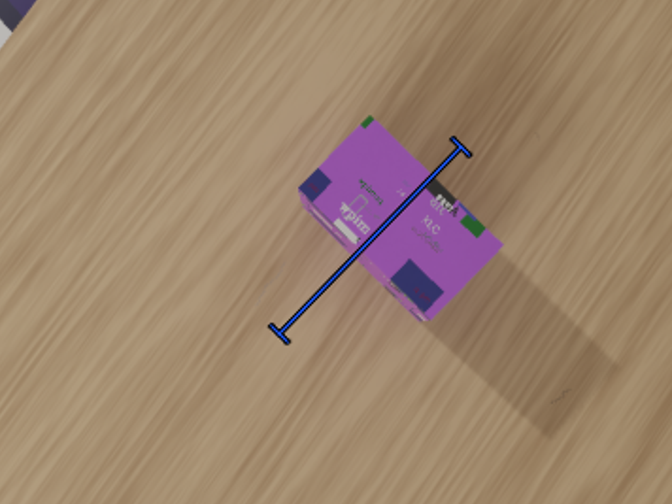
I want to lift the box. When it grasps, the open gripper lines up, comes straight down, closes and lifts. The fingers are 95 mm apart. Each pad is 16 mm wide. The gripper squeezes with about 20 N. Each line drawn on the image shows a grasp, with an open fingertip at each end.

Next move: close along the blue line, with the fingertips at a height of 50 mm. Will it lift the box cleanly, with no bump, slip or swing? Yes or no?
Yes
